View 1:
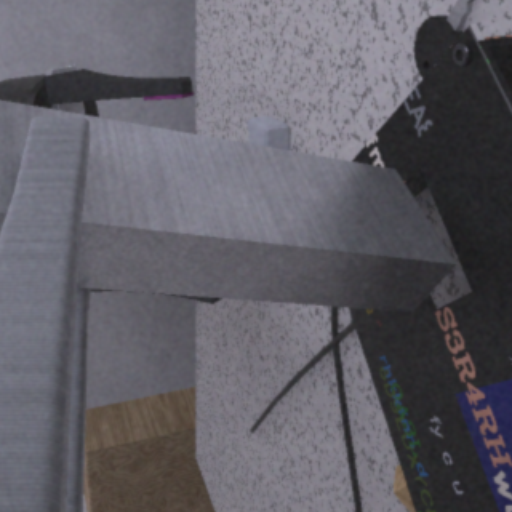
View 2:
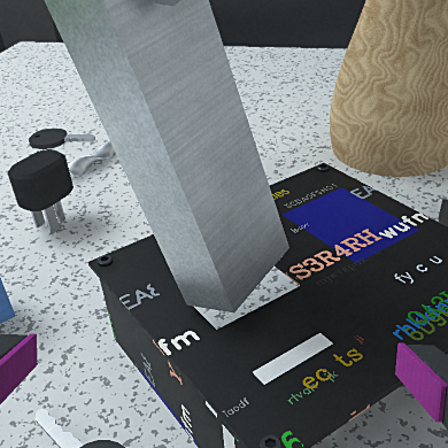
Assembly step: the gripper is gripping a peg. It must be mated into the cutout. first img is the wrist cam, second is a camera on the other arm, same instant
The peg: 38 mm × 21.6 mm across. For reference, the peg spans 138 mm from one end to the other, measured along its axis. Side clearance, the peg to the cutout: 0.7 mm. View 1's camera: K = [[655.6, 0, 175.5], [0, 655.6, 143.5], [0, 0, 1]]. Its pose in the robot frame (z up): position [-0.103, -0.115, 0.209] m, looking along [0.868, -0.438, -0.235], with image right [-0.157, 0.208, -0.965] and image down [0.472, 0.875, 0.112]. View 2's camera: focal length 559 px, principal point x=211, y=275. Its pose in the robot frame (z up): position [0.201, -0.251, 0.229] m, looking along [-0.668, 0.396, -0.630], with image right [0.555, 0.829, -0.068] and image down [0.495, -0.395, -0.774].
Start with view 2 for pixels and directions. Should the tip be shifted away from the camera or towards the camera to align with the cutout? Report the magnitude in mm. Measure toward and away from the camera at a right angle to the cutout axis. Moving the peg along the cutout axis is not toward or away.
0.5 mm away

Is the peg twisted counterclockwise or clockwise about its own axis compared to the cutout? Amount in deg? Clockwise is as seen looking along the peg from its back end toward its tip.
21° counterclockwise

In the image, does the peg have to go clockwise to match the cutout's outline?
Yes.

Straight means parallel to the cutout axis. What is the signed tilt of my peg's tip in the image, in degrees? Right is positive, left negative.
16°

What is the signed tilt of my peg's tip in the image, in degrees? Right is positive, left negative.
16°

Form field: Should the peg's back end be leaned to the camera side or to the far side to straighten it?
The back end should be leaned 7° to the camera side.
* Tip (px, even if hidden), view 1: x=406, y=238
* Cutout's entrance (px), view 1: x=424, y=238
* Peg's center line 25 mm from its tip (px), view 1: x=338, y=229
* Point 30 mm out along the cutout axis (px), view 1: x=334, y=253
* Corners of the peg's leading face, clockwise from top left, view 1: x=398, y=175, x=455, y=263, x=416, y=306, x=366, y=217
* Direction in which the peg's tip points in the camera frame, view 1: [0.92, 0.15, 0.37]
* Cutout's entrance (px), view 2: x=242, y=289
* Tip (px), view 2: x=240, y=278
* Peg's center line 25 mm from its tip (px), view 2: x=217, y=220
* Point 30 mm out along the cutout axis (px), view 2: x=240, y=222
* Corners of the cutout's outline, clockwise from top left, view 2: x=181, y=294, x=265, y=254, x=304, y=283, x=216, y=329
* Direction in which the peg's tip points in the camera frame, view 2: [0.34, 0.80, 0.50]
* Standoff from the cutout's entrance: 5.7 mm
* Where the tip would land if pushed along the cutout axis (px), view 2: x=240, y=290
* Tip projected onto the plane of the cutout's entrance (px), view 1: x=423, y=235

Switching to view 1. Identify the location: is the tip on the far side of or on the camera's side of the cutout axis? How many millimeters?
0.2 mm to the far side

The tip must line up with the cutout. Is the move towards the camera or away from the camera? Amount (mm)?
0.2 mm towards
